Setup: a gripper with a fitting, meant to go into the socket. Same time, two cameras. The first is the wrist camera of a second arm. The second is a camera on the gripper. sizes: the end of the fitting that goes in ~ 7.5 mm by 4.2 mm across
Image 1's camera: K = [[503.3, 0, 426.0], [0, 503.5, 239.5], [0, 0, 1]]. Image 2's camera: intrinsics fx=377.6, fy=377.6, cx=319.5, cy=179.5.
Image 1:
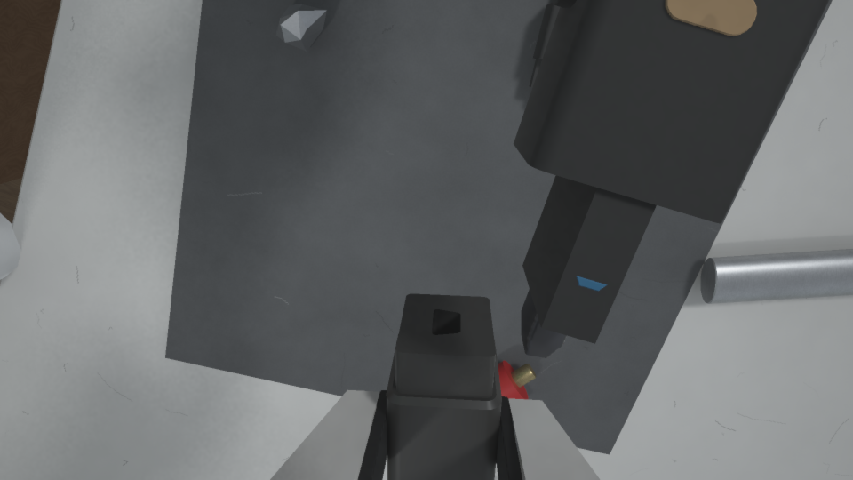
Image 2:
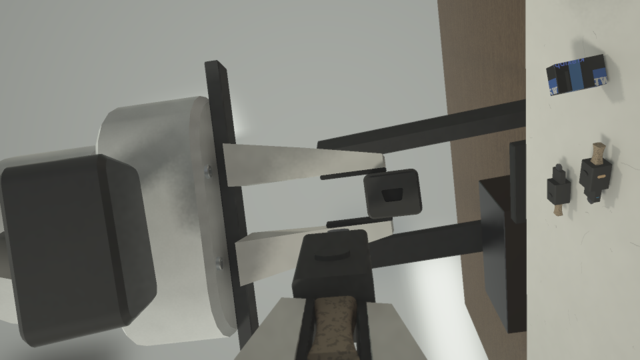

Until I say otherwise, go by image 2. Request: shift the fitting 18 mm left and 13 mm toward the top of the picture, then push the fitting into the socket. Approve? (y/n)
No. That move goes the wrong way. Tilt the fitting's tail end 6 degrees left and 14 degrees toward the top of the picture, pivoting on its tip. Move the fitting 18 mm right and 13 mm toward the top of the picture. Then guide it straight in.
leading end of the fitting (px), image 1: x=534, y=346
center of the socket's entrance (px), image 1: x=446, y=322
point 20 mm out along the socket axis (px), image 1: x=451, y=203
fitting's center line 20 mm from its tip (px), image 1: x=600, y=182
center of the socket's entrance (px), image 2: x=392, y=195
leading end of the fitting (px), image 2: x=338, y=232
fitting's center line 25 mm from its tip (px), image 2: x=337, y=266
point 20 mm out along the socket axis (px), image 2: x=393, y=198
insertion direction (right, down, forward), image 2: [0.18, -0.01, 0.98]
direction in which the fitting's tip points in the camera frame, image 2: [0.06, -0.25, 0.97]
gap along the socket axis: 9 mm
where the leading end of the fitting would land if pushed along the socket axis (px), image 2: x=342, y=228
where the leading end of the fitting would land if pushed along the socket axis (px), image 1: x=526, y=412
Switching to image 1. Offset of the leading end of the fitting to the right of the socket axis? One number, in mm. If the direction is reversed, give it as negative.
12
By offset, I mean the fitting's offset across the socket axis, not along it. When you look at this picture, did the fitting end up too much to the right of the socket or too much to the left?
right
